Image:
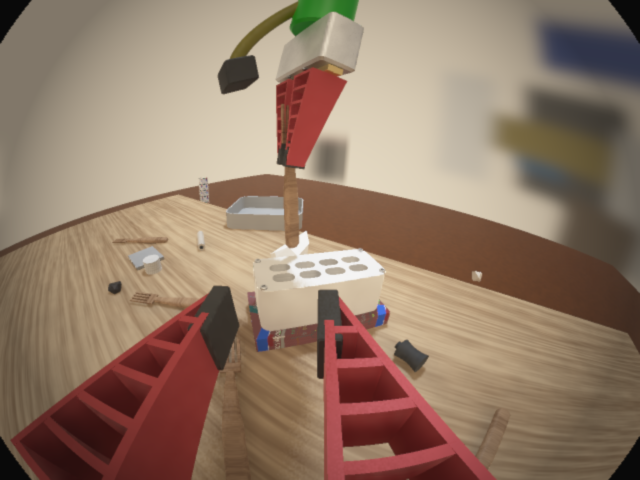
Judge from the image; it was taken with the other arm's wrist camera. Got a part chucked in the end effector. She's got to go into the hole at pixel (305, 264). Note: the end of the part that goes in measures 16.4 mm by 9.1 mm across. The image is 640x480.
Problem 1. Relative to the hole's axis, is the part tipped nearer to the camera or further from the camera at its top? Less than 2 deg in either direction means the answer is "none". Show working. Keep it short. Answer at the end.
If it were straight, the part would be seen about 64° from end-on
It's seen about 71° from end-on
Its top leans 71 - 64 = 7° further from the camera, so its lower end points nearer to the camera
Answer: further
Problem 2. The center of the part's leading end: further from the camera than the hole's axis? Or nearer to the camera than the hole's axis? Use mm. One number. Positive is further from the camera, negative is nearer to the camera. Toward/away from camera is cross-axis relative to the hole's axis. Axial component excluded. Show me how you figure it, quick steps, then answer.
Lower end at (292, 247), hole at (305, 264)
Gap along the axis ≈ 10.6 mm
Pushed straight in, it lands at (292, 256)
Its miss has a component of 8.0 px further from the camera
Scale that way ≈ 0.48 px/mm
Offset = 8.0 / 0.48 = 16.7 mm
Answer: 16.7
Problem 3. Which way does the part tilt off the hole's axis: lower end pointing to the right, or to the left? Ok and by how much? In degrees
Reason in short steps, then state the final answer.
Lower end at (292, 247)
50 mm back along its center line: (290, 197)
If it were straight, that would be at (294, 199)
The difference has a component of 3.6 px to the left
At about 1.05 px/mm, that's 3.6 / 1.05 = 3.4 mm
Its top leans asin(3.4 / 50) = 4° that way, so its lower end points to the right
Answer: right, 4 deg
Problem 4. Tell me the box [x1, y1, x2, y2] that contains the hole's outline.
[294, 261, 315, 268]
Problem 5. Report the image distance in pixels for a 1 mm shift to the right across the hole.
1.0
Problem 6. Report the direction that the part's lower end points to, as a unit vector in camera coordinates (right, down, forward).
[0.01, 0.96, 0.30]
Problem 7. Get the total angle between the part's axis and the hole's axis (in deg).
8 deg
